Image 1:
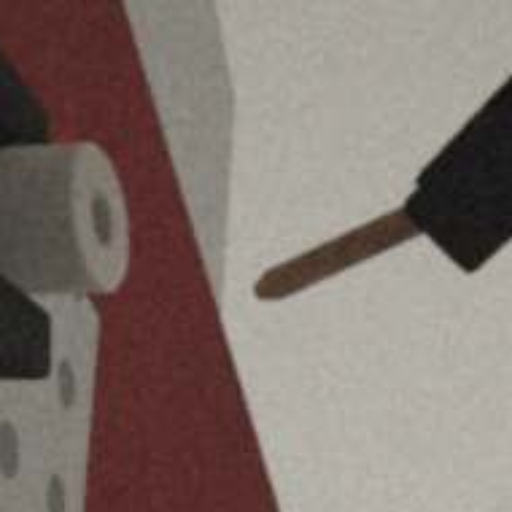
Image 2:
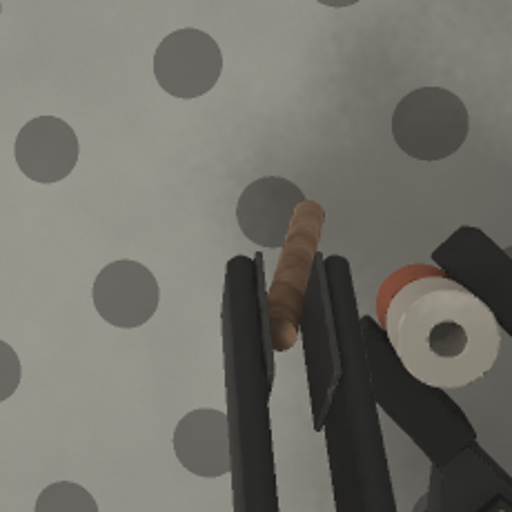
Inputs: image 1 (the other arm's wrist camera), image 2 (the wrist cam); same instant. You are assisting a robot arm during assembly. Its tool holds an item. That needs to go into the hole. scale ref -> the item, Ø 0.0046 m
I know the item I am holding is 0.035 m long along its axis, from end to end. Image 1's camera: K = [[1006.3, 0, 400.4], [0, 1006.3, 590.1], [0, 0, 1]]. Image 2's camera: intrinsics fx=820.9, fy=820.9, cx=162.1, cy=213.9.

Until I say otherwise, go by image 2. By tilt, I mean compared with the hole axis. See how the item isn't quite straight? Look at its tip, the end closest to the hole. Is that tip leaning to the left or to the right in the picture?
Right
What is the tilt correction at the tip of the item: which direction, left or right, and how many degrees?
Left, 9°
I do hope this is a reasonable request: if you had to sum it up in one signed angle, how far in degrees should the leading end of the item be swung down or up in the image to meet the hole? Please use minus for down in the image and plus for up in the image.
-19°
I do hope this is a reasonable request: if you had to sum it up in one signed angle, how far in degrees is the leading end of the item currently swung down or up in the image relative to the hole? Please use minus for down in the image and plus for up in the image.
+19°
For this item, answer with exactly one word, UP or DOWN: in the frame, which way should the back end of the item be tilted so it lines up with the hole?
UP
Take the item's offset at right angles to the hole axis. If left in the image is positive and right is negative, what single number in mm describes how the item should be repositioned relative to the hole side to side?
-23 mm
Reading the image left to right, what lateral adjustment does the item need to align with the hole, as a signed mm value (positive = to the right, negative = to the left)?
+23 mm
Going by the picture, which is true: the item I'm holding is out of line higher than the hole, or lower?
higher
